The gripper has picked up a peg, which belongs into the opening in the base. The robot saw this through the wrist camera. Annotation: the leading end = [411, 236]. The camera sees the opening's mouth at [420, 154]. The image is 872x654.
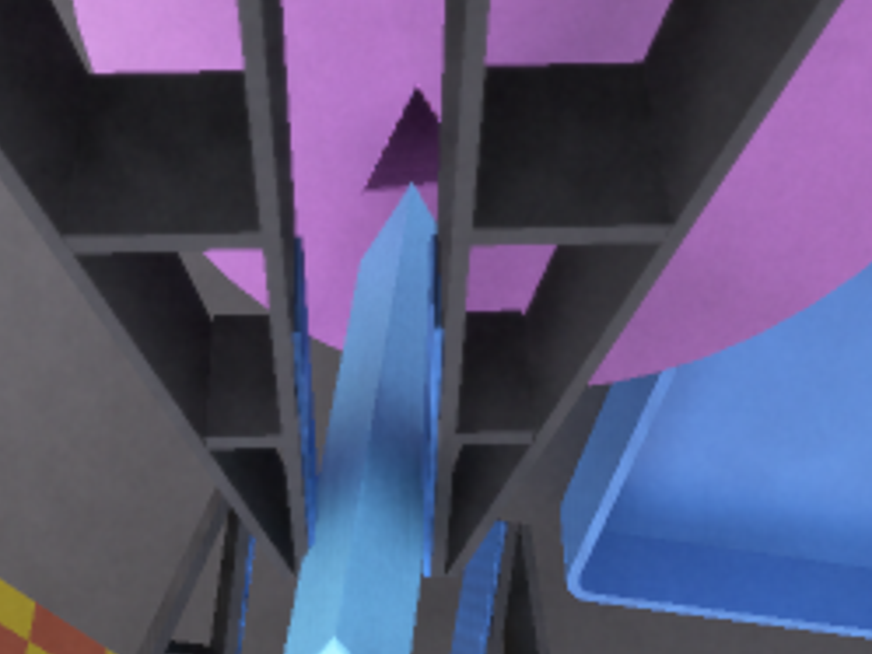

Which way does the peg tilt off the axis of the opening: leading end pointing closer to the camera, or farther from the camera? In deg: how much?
1° closer

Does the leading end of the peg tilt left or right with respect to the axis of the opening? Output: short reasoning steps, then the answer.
Leading end at [411, 236]
50 mm back along its center line: [362, 534]
If it were straight, that would be at [414, 531]
The difference has a component of 51.9 px left
At about 9.47 px/mm, that's 51.9 / 9.47 = 5.5 mm
Its rear end leans asin(5.5 / 50) = 6° that way, so its leading end points right
Answer: right

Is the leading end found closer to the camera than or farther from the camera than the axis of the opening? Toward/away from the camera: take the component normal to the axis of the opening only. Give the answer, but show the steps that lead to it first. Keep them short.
Leading end at [411, 236], opening at [420, 154]
Gap along the axis ≈ 8.4 mm
Pushed straight in, it lands at [411, 195]
Its miss has a component of 40.3 px farther from the camera
Scale that way ≈ 7.49 px/mm
Offset = 40.3 / 7.49 = 5.4 mm
Answer: farther

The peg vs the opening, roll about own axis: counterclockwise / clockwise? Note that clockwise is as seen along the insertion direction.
clockwise

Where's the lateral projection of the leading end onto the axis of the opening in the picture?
[420, 195]

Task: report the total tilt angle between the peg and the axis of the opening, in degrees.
6

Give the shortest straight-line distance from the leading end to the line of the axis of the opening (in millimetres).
5.5
